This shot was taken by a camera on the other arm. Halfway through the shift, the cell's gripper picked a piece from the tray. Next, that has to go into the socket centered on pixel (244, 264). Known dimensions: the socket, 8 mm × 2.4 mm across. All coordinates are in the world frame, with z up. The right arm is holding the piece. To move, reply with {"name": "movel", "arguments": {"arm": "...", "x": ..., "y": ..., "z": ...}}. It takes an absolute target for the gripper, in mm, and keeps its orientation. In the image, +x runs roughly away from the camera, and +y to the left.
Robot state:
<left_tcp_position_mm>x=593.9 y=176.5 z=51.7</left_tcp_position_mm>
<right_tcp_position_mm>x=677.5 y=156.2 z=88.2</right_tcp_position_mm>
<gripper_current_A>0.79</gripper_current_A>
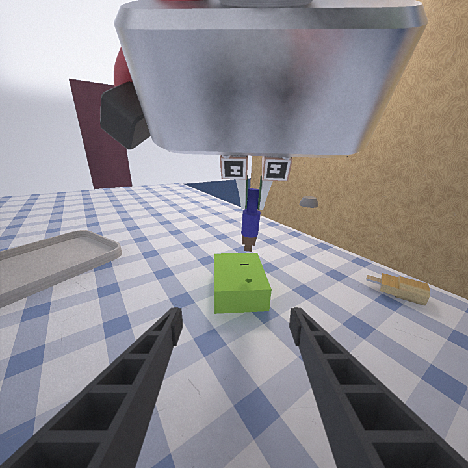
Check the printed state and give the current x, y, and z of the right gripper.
x=677.5 y=156.2 z=88.2

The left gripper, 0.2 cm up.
{"name": "movel", "arguments": {"arm": "left", "x": 593.9, "y": 176.5, "z": 53.7}}
